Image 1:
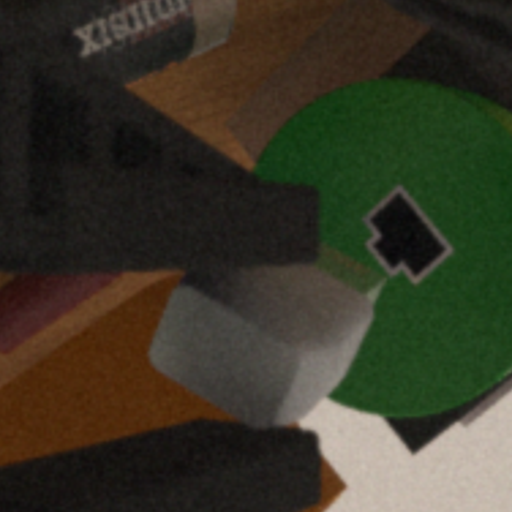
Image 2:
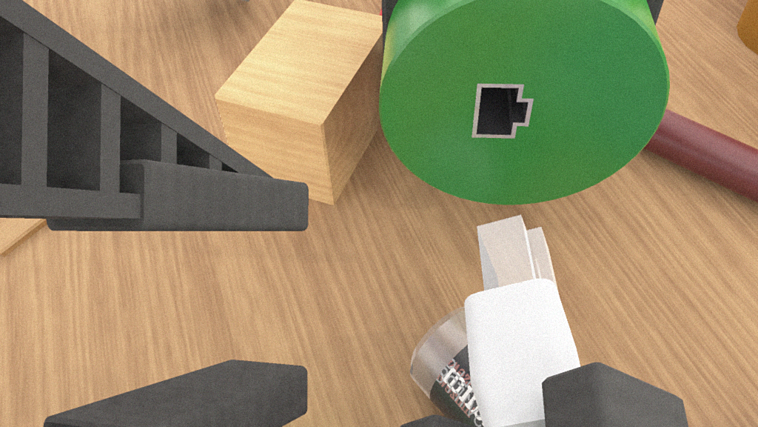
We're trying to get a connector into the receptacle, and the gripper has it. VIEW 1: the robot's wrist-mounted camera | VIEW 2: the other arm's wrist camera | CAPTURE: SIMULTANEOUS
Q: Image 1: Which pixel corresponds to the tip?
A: (335, 276)
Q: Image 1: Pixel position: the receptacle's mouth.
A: (407, 234)
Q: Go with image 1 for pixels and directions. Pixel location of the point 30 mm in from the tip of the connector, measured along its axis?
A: (237, 347)
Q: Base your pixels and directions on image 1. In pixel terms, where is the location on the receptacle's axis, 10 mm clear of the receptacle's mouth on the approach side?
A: (384, 238)
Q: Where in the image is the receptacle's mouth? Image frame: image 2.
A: (496, 111)
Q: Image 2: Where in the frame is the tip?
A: (508, 246)
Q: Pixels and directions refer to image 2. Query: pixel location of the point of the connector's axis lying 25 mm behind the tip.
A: (531, 388)
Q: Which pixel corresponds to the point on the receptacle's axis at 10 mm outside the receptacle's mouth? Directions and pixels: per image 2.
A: (499, 148)
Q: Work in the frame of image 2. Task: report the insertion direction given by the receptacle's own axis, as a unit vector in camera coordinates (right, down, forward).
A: [0.07, -0.77, 0.64]
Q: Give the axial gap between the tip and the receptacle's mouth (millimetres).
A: 36 mm
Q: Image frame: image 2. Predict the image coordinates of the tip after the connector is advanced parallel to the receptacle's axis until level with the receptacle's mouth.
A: (498, 94)
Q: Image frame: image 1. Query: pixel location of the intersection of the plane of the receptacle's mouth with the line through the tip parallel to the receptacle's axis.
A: (425, 255)
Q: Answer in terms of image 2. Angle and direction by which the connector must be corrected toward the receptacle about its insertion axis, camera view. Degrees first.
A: 21° clockwise
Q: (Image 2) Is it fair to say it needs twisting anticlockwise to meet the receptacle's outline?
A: No
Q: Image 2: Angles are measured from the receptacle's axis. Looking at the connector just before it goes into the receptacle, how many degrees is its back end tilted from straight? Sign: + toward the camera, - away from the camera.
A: +8°
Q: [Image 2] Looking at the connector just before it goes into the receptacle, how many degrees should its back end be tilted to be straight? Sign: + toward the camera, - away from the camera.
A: -8°
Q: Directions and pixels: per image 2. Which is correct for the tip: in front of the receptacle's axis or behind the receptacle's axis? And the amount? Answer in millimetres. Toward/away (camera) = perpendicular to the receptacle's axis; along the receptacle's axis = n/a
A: in front, 4 mm
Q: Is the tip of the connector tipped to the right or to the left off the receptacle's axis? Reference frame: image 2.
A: left
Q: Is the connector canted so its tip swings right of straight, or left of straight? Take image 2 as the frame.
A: Left
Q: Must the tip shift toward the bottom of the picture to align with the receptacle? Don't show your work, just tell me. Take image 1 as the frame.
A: no
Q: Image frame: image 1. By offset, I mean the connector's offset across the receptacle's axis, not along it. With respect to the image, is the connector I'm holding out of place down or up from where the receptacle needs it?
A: down
